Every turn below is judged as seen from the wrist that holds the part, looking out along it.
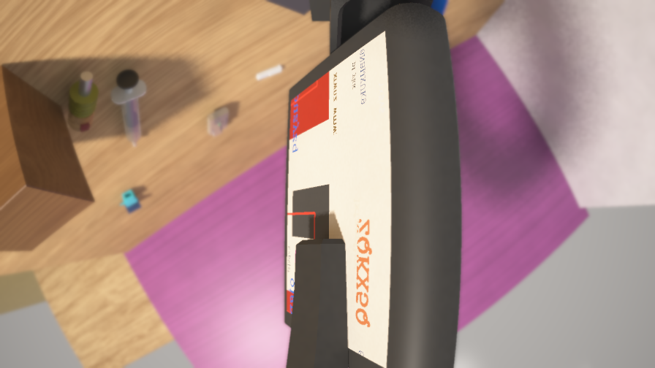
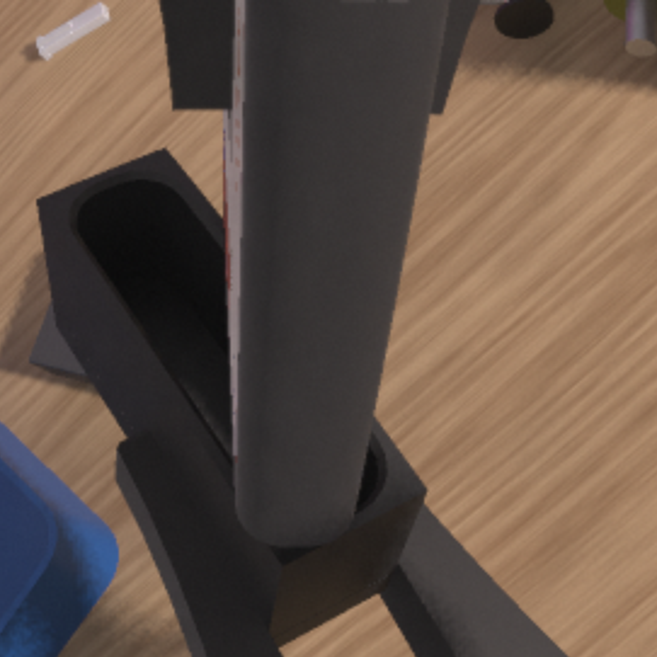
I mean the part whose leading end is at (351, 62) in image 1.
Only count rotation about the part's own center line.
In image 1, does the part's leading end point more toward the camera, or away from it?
Away

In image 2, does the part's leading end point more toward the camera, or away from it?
Away
